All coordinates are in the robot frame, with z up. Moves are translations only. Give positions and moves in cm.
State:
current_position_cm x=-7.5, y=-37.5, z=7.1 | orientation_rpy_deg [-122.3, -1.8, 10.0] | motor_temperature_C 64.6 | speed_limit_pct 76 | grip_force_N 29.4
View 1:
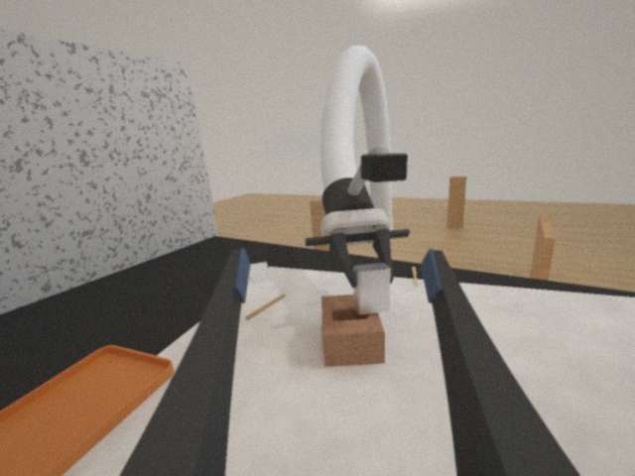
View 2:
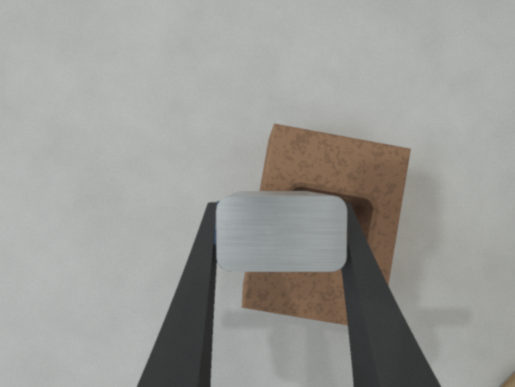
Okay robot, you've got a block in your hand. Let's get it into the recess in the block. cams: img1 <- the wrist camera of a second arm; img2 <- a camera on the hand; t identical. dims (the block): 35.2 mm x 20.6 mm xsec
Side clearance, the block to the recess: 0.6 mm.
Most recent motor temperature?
64.6 C
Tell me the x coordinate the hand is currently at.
-7.5 cm
